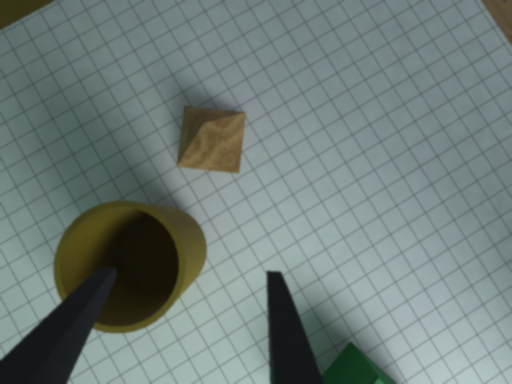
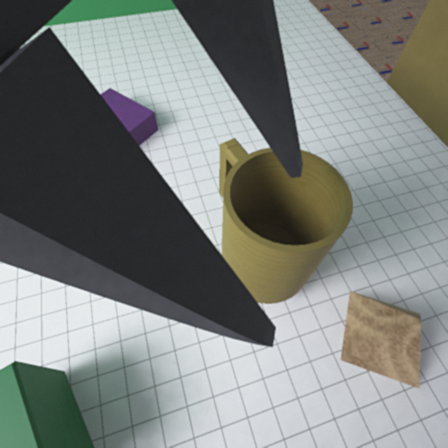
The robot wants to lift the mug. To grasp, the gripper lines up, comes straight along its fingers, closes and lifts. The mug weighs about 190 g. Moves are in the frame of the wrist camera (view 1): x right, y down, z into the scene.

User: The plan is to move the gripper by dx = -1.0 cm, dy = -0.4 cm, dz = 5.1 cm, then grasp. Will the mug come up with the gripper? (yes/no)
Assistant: yes

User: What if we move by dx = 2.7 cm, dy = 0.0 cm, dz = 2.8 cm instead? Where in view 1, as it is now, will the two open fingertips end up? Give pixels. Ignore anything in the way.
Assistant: [187, 259] and [314, 261]

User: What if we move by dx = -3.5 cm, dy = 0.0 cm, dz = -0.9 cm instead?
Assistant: [27, 276] and [188, 279]

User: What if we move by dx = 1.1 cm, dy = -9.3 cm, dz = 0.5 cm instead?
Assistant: [143, 74] and [289, 79]

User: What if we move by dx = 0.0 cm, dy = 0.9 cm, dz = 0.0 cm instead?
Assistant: [116, 290] and [266, 293]

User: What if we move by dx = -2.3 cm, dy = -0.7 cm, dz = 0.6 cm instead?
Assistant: [73, 252] and [219, 256]

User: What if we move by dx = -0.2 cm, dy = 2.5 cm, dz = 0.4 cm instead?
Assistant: [115, 322] and [262, 324]

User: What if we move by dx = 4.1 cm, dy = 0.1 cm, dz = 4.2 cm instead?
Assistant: [215, 255] and [333, 258]

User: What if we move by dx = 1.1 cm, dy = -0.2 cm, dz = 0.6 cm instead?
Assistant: [143, 263] and [288, 266]
